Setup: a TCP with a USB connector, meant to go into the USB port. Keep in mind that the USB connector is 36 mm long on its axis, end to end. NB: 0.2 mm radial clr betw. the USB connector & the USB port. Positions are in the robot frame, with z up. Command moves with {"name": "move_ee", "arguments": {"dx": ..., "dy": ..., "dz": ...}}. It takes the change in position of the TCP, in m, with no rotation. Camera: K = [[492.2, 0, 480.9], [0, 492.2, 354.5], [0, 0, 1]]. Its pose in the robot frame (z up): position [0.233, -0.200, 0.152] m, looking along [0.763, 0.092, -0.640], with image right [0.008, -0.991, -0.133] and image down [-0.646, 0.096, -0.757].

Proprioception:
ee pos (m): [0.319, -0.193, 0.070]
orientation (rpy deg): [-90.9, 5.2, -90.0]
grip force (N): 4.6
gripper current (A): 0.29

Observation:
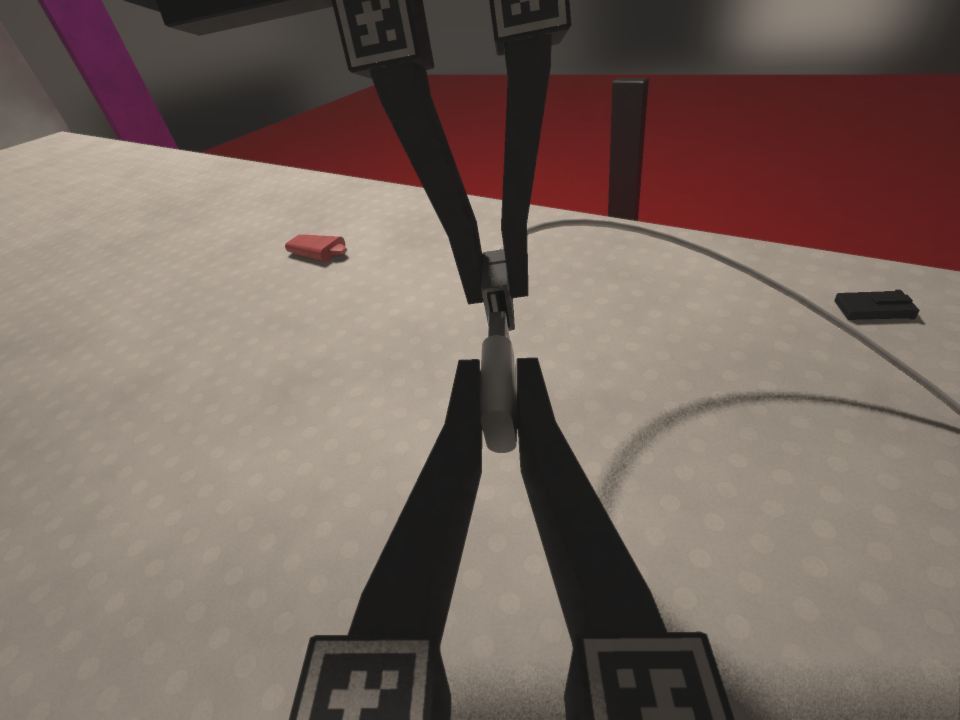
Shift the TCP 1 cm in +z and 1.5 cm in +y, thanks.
{"name": "move_ee", "arguments": {"dx": 0.000, "dy": 0.015, "dz": 0.010}}
